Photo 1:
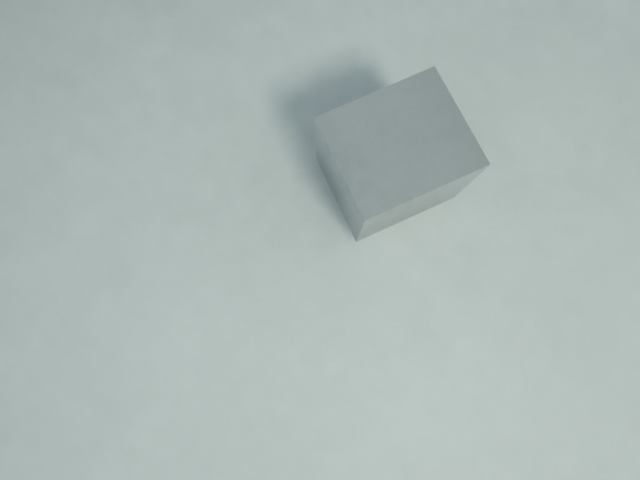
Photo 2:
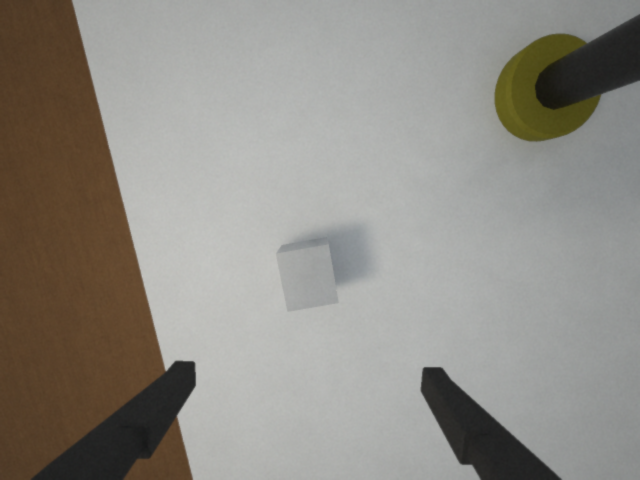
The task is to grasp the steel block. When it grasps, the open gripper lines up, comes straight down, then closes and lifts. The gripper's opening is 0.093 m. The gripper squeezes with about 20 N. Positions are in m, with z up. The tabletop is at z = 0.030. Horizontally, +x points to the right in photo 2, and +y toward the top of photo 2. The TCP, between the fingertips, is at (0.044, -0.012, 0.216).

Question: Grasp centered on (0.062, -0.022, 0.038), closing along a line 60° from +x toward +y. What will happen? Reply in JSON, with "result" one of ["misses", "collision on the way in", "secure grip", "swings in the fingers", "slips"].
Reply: {"result": "slips"}
